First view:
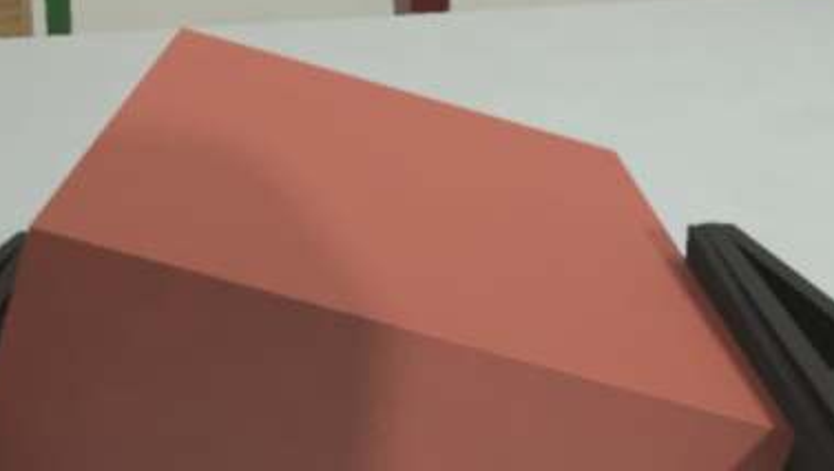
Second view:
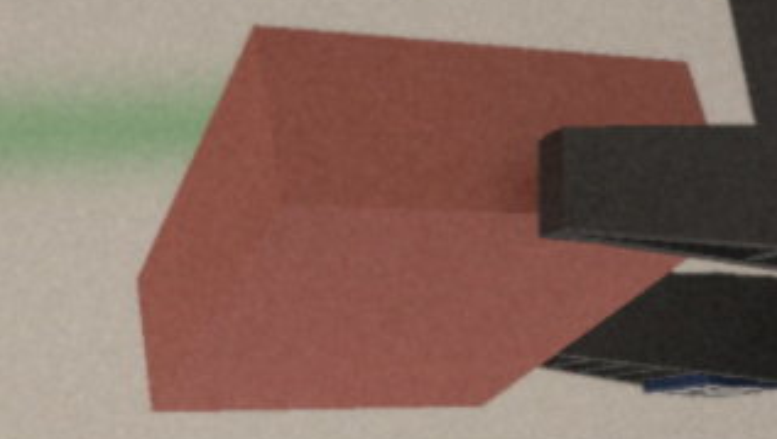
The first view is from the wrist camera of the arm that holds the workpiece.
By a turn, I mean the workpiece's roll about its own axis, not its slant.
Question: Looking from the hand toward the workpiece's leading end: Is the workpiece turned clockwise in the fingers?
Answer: yes

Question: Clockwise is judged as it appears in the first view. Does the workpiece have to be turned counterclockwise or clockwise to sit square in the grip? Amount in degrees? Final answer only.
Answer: counterclockwise, 17.1°

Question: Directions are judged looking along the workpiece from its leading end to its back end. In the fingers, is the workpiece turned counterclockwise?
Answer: yes

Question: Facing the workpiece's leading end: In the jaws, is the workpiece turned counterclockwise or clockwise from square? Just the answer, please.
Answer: counterclockwise
